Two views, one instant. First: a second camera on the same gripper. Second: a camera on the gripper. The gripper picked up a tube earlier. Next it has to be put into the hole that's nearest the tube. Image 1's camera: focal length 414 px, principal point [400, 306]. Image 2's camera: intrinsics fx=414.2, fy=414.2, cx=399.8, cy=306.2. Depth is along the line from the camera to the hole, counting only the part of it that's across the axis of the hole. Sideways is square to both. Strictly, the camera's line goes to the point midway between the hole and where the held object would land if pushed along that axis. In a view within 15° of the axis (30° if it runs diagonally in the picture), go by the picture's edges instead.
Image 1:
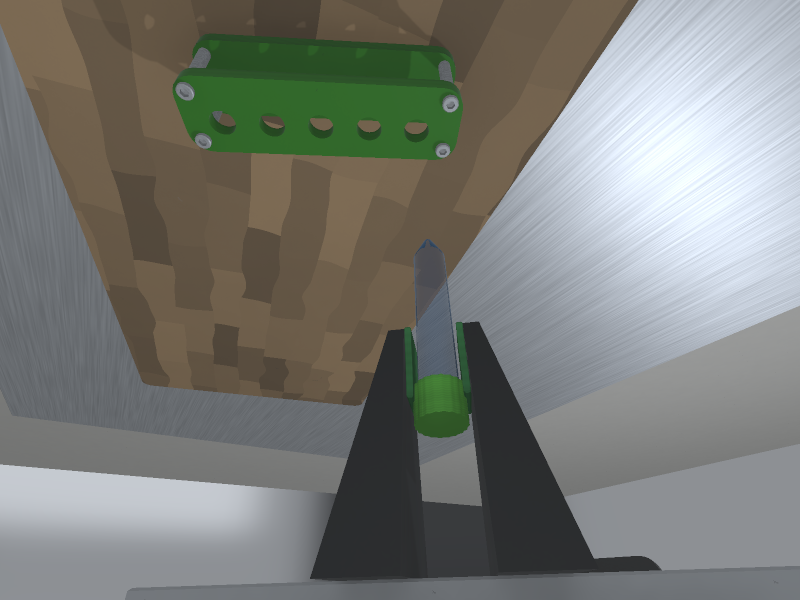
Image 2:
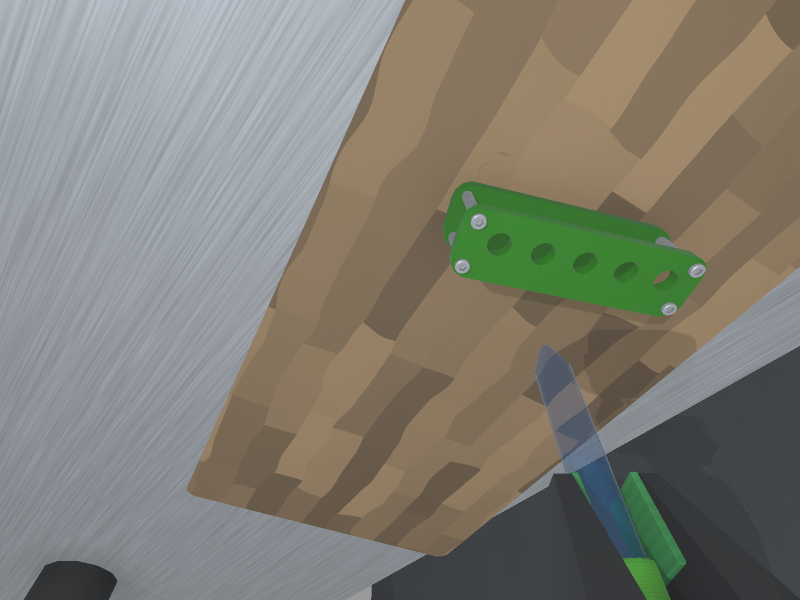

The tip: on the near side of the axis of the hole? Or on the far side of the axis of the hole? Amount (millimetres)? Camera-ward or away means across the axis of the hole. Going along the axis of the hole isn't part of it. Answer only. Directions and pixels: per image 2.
far side, 1 mm
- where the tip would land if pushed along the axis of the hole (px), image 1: [418, 127]
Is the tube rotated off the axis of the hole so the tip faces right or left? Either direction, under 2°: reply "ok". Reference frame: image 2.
right
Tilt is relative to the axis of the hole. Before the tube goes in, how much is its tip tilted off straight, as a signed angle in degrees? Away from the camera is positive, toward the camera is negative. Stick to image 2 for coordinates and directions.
-8°
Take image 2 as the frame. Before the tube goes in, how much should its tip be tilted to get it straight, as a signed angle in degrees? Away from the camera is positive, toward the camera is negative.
+8°
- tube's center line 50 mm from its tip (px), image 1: [437, 370]
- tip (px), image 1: [427, 241]
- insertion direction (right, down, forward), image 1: [-0.02, -0.82, 0.57]
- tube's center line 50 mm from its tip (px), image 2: [611, 538]
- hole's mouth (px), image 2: [499, 244]
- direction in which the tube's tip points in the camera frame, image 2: [-0.02, -0.69, 0.72]
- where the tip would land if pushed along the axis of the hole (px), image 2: [496, 247]
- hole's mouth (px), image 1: [416, 131]
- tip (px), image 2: [544, 347]
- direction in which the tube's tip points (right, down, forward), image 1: [0.00, -0.72, 0.69]
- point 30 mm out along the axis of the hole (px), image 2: [518, 282]
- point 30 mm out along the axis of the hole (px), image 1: [420, 178]
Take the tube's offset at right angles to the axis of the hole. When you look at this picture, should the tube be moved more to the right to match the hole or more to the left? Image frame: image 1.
left
